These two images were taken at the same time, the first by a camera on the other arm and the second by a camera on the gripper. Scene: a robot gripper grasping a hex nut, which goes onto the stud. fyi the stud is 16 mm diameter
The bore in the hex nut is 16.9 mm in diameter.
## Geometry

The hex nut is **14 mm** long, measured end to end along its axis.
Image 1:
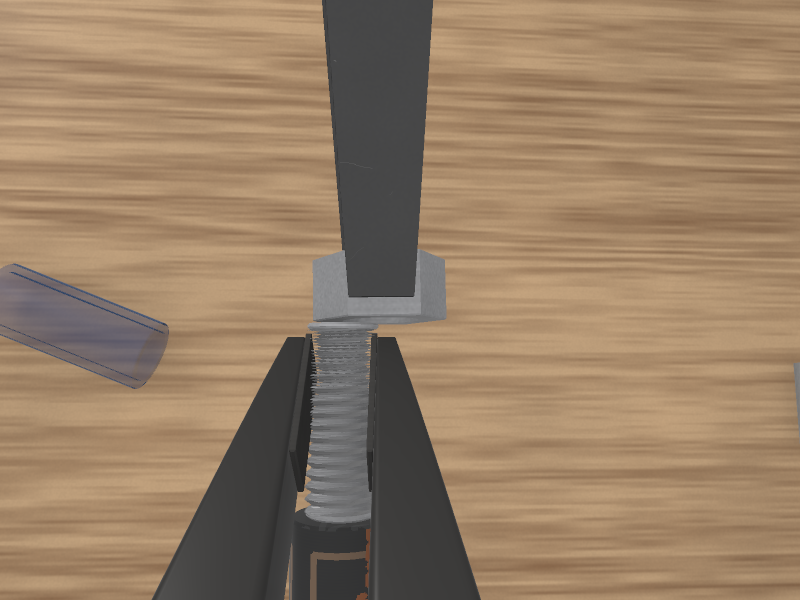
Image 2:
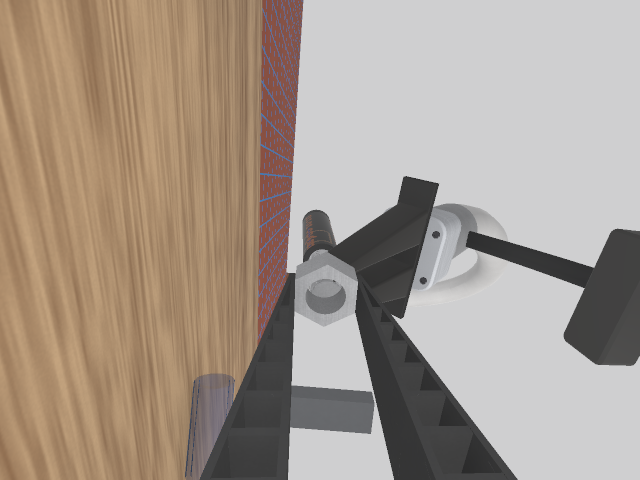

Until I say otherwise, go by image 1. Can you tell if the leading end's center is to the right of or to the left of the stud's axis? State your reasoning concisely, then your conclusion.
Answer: Leading end at (380, 320), stud at (343, 323)
Gap along the axis ≈ 0.7 mm
Pushed straight on, it lands at (380, 323)
Its miss has a component of 37.4 px right
Scale that way ≈ 4.57 px/mm
Offset = 37.4 / 4.57 = 8.2 mm
Answer: right

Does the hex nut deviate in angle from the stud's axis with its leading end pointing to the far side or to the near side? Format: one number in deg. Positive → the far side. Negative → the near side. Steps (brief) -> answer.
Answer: Leading end at (380, 320)
10 mm back along its center line: (379, 275)
If it were straight, that would be at (380, 275)
The difference has a component of 0.2 px to the far side
At about 0.53 px/mm, that's 0.2 / 0.53 = 0.4 mm
Its tail end leans asin(0.4 / 10) = 2° that way, so its leading end points to the near side
Answer: -2

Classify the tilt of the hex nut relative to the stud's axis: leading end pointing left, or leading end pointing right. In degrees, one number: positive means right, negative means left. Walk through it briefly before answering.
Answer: Leading end at (380, 320)
10 mm back along its center line: (379, 275)
If it were straight, that would be at (380, 275)
The difference has a component of 0.9 px left
At about 4.49 px/mm, that's 0.9 / 4.49 = 0.2 mm
Its tail end leans asin(0.2 / 10) = 1° that way, so its leading end points right
Answer: 1

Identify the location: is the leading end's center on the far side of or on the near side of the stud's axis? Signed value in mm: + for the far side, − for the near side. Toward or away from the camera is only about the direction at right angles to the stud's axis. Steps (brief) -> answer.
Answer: Image 1: leading end at (380, 320), stud at (343, 323)
Image 2: leading end at (324, 281), stud at (326, 296)
Let g be the gap along the axis, d the offset away from image 1's camera, and s the offset to the right in image 1
s ≈ 8.2 mm
In image 1 it looks 0.7 mm out along the axis: 1.0 g - 0.04 d = 0.7
In image 2 it looks 0.0 mm across the axis (right is positive): -0.98 d + 0.22 s = 0.0
Solving: g = 0.8 mm, d = 1.8 mm
Answer: 1.8

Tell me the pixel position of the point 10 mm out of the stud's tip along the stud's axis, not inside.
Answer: (343, 277)

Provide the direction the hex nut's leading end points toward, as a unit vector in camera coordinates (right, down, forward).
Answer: [0.02, 0.99, -0.11]

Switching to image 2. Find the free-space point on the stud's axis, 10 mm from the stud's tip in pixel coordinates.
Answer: (328, 308)

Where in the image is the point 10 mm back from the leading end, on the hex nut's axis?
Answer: (325, 292)

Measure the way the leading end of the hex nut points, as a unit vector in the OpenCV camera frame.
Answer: [-0.02, -0.36, 0.93]

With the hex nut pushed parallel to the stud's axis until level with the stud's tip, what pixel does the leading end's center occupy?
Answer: (324, 280)
